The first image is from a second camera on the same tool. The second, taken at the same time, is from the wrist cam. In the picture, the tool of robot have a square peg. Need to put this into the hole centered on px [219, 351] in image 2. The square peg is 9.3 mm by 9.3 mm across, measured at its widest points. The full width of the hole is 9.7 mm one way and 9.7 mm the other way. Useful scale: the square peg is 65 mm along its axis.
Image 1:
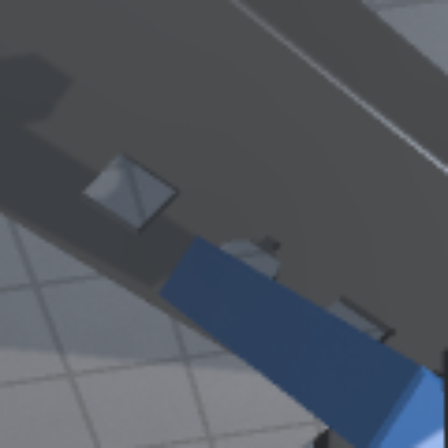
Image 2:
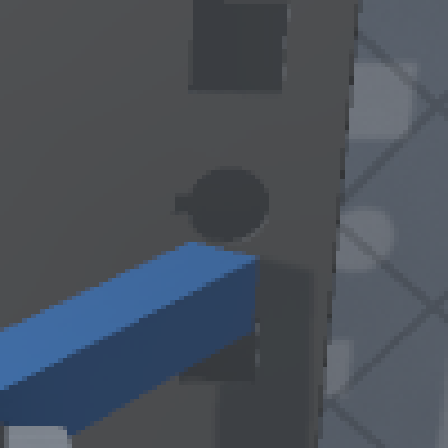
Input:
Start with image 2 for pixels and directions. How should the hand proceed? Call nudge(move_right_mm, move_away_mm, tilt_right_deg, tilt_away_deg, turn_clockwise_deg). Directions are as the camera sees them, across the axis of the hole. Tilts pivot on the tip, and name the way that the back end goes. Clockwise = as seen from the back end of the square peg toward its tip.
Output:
nudge(-0.9, 12.5, 31, 3, -1)
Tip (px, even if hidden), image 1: [204, 281]
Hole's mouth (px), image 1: [130, 194]
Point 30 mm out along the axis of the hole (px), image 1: [112, 340]
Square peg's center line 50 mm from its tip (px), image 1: [361, 387]
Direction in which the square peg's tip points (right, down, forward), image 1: [-0.47, -0.24, 0.85]
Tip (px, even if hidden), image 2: [224, 284]
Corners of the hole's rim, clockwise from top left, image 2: [183, 315], [259, 318], [254, 387], [179, 384]
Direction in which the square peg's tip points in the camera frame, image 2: [0.63, -0.32, 0.70]
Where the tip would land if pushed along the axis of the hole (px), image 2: [223, 260]
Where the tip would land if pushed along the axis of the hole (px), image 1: [205, 242]
